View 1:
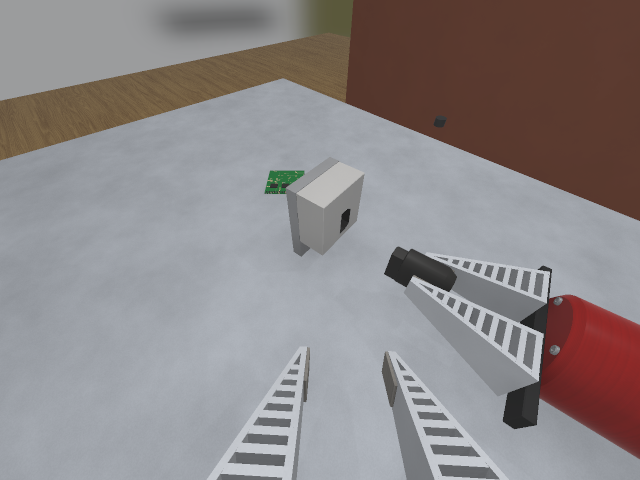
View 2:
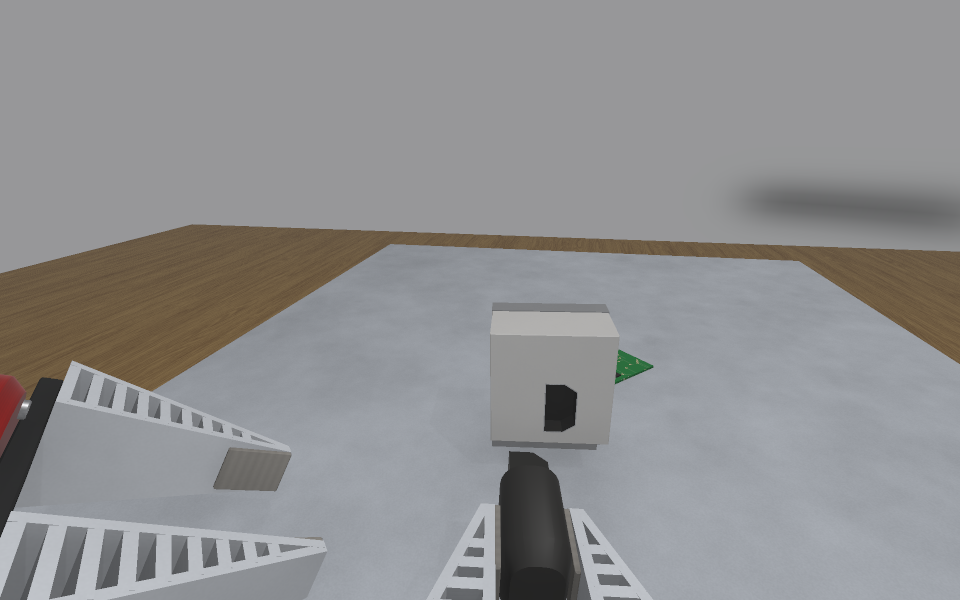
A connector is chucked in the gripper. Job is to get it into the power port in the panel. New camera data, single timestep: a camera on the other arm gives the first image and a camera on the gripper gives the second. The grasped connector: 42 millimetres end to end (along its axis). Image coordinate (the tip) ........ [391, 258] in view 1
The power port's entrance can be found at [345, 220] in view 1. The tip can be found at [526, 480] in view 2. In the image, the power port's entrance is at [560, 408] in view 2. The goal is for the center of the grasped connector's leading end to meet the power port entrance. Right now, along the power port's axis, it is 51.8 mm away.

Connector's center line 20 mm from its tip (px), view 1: [417, 272]
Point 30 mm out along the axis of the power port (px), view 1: [375, 236]
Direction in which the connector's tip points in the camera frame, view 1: [-0.81, -0.45, 0.38]
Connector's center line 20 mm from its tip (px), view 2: [530, 528]
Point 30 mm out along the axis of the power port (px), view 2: [567, 453]
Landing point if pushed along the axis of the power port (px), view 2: [523, 396]
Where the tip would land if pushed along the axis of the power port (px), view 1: [334, 226]
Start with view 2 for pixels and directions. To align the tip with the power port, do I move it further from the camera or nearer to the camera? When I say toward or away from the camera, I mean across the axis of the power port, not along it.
Further
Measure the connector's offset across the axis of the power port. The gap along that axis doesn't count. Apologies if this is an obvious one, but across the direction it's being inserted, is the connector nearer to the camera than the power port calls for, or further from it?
nearer
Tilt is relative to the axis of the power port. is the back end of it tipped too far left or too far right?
right
